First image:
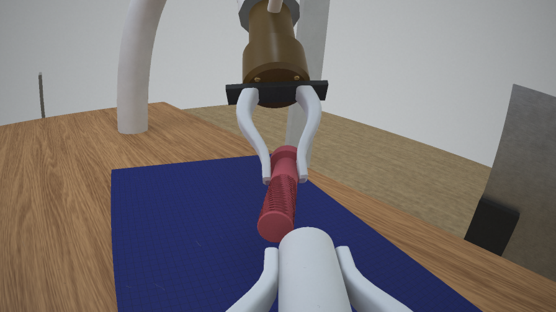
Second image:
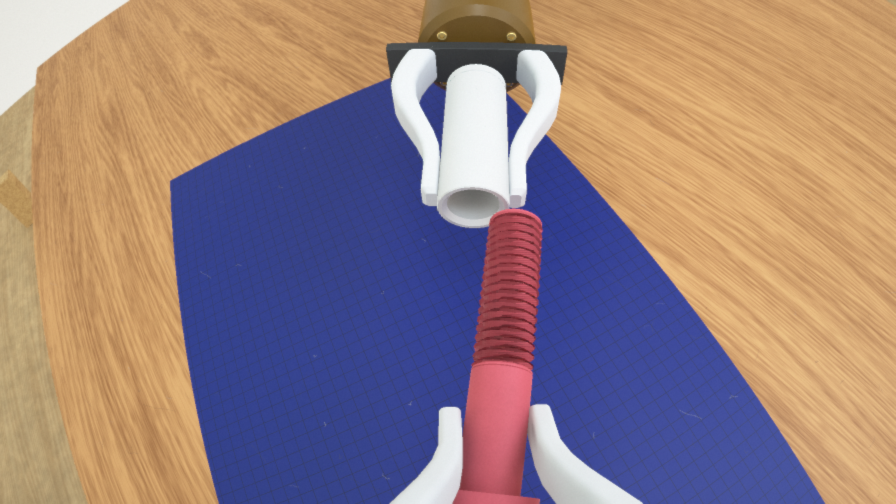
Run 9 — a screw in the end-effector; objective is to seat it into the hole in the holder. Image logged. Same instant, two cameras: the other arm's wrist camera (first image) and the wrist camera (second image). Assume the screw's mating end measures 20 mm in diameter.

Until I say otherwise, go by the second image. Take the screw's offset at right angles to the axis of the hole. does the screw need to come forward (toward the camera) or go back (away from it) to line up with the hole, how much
back, 6 mm

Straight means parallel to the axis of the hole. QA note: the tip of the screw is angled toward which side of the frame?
Right

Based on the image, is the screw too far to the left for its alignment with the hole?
No
